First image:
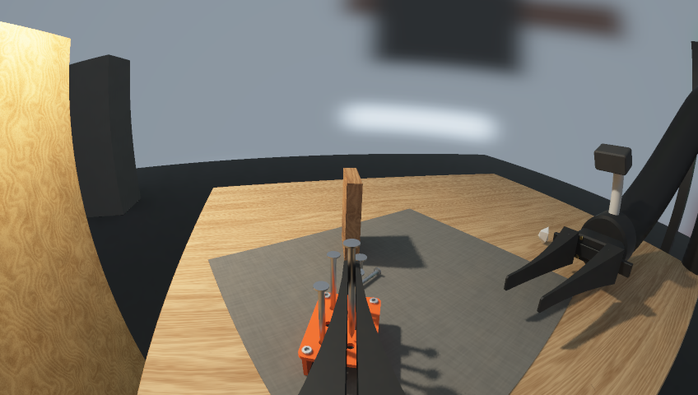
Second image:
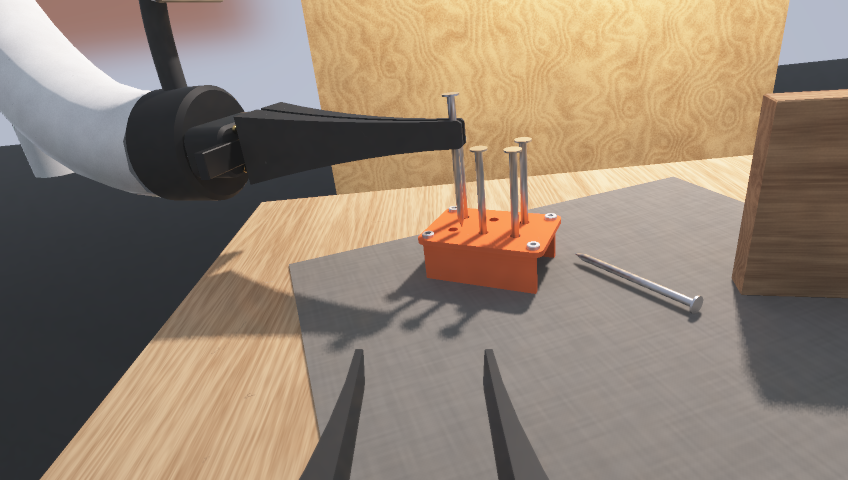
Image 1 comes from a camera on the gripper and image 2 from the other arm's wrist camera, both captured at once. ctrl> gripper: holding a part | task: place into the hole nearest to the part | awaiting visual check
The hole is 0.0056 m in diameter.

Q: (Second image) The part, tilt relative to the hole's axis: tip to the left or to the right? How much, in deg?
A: 0°
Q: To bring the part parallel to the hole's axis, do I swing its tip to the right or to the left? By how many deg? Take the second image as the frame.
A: 0°
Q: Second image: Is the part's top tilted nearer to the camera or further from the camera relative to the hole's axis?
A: Further
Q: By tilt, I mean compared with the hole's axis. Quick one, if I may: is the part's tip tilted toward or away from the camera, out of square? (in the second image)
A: Toward
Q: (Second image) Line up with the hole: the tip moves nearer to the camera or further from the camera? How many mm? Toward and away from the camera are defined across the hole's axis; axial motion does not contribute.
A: Further, 2.3 mm
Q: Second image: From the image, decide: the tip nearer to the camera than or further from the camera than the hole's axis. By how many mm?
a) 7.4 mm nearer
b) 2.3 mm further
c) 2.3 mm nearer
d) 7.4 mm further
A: c
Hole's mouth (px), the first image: [350, 346]
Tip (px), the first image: [351, 337]
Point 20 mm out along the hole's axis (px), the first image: [351, 324]
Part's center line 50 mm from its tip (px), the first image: [351, 277]
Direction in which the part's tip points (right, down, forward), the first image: [0.00, 0.94, 0.35]
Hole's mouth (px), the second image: [453, 229]
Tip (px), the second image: [461, 226]
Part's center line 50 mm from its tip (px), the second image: [454, 137]
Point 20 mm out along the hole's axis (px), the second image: [450, 196]
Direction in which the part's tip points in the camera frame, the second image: [0.11, 0.91, 0.39]
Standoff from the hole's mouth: 2.3 mm
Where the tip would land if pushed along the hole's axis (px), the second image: [462, 230]
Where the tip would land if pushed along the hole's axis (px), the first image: [351, 340]
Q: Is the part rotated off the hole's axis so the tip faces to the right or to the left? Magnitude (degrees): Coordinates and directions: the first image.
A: Right, 2°
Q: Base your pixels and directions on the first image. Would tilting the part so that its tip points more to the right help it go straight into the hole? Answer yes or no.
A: no
